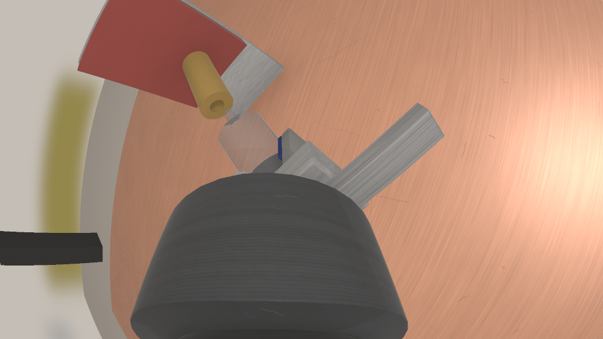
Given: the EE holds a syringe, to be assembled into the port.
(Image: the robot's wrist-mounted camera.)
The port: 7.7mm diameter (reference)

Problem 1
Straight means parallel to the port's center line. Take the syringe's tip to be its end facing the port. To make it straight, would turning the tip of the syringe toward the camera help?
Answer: No
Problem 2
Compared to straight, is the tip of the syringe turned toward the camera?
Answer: Yes
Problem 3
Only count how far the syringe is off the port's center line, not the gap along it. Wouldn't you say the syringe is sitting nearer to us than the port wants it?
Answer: No
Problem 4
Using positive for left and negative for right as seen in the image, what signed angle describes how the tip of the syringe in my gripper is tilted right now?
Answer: 5.7°
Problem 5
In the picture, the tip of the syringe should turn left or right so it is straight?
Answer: right
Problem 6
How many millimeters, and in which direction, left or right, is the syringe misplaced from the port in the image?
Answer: 3.2 mm, right
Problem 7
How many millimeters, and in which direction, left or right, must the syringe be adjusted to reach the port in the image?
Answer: 3.2 mm, left
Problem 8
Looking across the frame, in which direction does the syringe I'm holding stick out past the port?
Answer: To the right.
